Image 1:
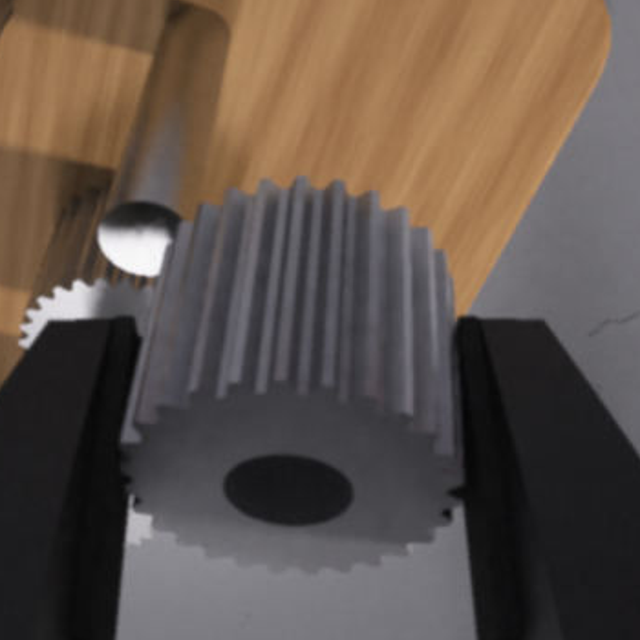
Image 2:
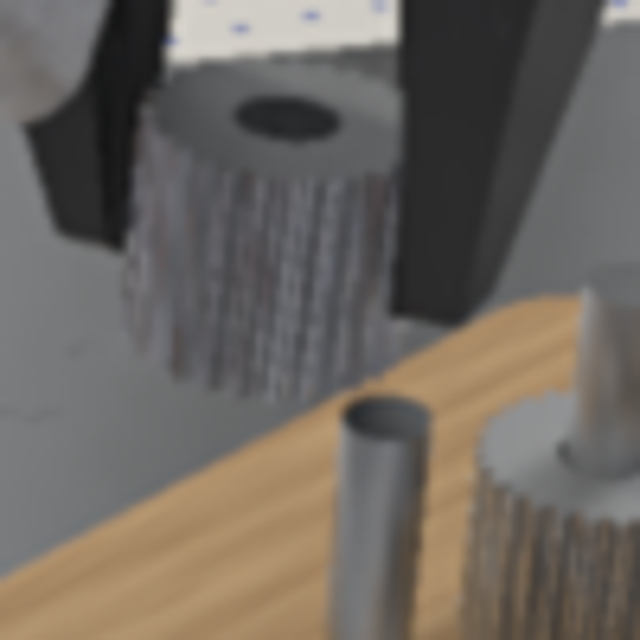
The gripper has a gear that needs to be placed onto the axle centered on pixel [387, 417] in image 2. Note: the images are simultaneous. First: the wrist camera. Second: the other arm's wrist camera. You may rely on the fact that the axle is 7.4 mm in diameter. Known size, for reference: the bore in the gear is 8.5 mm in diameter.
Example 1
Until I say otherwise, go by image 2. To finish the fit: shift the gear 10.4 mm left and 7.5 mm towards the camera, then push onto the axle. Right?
Not yet. That move goes the wrong way. Swing the gear's rear end 3.0° left, pivoting on its leading end. Move the gear 10.4 mm right and 7.5 mm towards the camera. Then slide it straight on.
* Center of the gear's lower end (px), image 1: (305, 292)
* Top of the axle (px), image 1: (145, 239)
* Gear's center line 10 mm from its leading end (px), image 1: (296, 393)
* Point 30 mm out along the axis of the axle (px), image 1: (72, 575)
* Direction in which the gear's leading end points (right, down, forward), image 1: [0.07, -0.77, 0.64]
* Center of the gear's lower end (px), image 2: (261, 333)
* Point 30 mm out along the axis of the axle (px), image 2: (418, 58)
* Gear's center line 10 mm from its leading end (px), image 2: (275, 217)
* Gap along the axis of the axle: 2.5 mm
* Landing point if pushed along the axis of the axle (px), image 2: (259, 361)
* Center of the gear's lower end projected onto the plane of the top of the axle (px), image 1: (306, 270)
